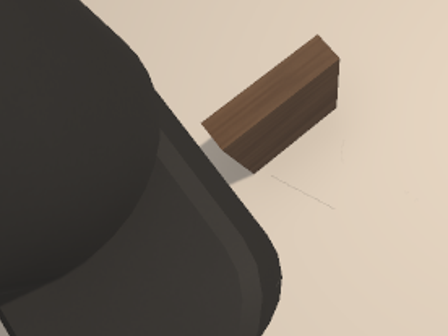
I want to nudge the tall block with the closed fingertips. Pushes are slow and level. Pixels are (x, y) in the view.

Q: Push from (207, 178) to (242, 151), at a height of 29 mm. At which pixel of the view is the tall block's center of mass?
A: (281, 114)

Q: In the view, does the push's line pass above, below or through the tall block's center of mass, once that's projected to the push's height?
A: Through it

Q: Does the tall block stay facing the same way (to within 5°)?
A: Yes.
